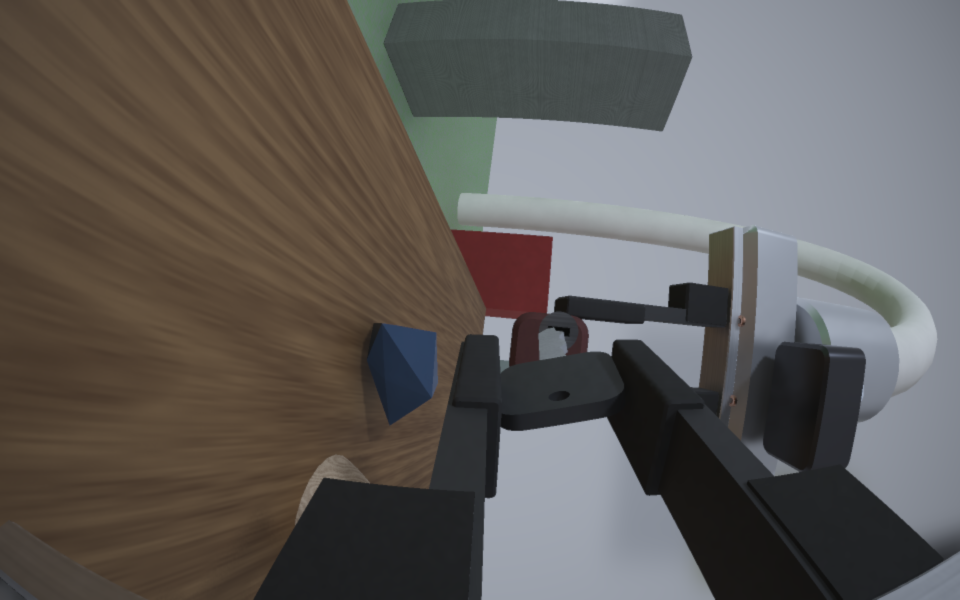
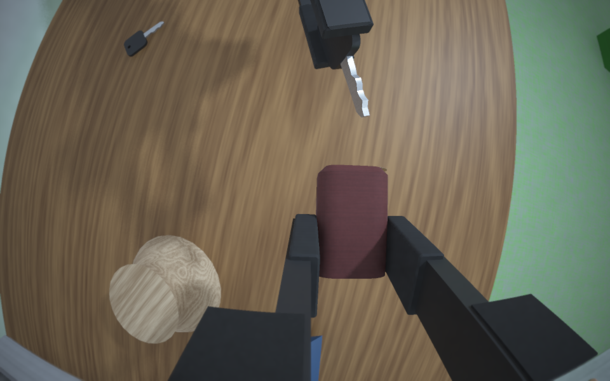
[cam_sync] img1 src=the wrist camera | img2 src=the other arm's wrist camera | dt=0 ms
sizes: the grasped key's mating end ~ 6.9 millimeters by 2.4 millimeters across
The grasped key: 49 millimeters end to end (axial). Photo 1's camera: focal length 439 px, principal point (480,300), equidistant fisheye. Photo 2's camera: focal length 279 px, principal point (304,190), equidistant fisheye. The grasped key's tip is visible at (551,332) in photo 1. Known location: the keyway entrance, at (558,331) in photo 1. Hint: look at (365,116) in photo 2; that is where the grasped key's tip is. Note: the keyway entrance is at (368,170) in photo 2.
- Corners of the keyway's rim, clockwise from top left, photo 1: (547,325), (570,327), (569,336), (547,334)
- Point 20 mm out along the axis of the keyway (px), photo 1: (558,331)
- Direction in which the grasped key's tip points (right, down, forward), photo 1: [0.11, -0.24, 0.97]
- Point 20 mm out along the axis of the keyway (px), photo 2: (367,115)
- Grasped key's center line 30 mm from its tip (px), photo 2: (341,46)
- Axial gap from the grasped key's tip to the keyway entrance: 0.020 m
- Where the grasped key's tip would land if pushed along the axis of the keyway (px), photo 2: (366,170)
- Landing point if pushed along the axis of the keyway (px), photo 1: (552,332)
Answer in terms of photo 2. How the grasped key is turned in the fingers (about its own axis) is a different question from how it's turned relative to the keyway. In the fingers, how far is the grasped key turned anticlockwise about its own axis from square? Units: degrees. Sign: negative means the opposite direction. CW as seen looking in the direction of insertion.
14
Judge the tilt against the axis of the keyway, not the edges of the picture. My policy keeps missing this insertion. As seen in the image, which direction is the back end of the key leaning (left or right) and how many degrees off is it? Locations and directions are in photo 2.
Left, 16 degrees
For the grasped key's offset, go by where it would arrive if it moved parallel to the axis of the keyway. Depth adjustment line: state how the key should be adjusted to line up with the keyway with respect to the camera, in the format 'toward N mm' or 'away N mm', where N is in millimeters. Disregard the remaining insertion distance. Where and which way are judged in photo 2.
toward 2 mm
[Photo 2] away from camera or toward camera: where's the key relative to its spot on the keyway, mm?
away from camera, 2 mm
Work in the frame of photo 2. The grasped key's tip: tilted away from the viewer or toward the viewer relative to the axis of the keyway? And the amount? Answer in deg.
Away, 9 degrees
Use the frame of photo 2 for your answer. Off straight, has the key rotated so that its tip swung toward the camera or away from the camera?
Away from the camera
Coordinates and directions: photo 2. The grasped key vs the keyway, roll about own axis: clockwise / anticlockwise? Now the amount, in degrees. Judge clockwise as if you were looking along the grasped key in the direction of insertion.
Anticlockwise, 15 degrees
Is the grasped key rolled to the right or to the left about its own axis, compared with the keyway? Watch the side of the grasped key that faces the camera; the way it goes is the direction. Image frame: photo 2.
Right
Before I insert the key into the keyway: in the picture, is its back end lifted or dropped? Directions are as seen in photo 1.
Dropped
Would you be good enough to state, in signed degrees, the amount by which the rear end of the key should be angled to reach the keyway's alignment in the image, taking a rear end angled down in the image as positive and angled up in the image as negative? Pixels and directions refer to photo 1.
-18°
